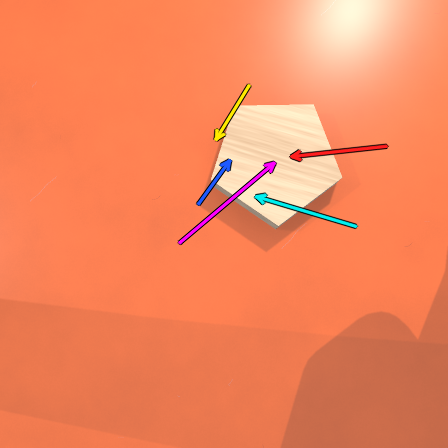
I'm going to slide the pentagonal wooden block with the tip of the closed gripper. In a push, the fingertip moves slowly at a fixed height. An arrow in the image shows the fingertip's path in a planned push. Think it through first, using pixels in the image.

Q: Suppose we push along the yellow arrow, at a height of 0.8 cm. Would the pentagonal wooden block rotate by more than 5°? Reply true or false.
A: Center of mass: [274, 161]
Path: [248, 85] to [216, 139]
Looking along the push, its line passes 4.0 cm right of the center of mass.
Pushing on the right turns it counterclockwise.
Answer: true
